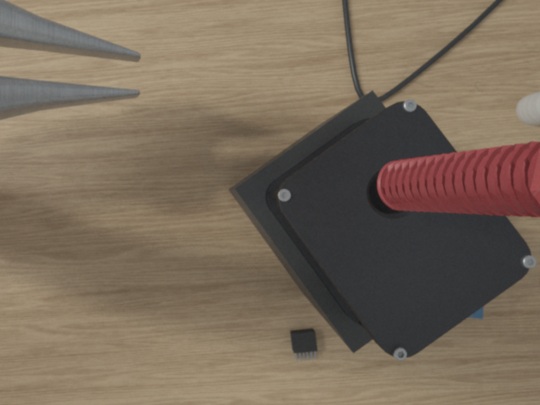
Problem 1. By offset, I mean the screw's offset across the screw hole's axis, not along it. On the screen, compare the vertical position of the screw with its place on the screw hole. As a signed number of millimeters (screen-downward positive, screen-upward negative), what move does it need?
+3.4 mm

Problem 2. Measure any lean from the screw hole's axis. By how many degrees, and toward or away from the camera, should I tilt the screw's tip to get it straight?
14 degrees, away from the camera.

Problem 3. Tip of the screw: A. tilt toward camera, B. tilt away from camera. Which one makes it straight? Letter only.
B

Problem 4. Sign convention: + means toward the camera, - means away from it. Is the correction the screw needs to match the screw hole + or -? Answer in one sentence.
The correction is -.

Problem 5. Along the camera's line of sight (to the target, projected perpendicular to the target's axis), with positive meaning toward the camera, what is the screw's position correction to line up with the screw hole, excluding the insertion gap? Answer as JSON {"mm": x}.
{"mm": -15.7}
